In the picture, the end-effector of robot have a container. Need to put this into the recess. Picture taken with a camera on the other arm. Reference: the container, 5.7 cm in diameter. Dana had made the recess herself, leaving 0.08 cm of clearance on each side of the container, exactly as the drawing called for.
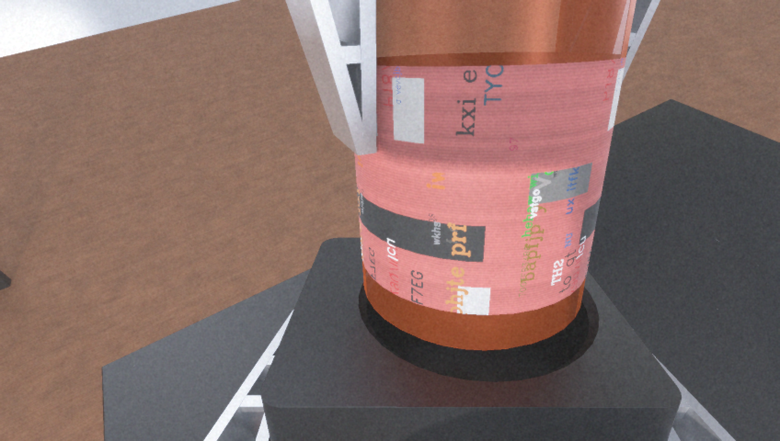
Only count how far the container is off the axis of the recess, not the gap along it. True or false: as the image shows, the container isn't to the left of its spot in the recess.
False
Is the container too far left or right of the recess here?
left
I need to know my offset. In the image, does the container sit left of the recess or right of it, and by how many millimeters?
Left of it, 1.5 mm
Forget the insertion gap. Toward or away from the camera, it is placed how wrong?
Too far away from the camera
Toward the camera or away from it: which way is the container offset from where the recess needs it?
Away
